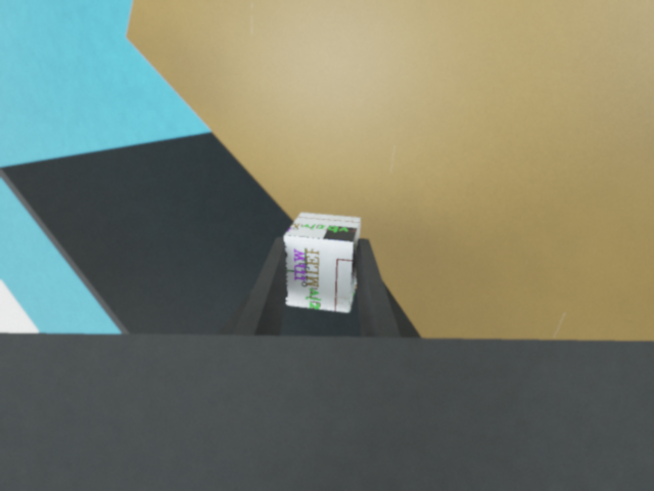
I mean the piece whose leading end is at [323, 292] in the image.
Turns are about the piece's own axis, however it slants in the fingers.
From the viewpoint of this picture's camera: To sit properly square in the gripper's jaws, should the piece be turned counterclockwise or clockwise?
counterclockwise
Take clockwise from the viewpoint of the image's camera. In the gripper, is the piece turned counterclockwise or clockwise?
clockwise
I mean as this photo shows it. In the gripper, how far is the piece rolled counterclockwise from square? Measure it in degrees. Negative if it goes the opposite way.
-10
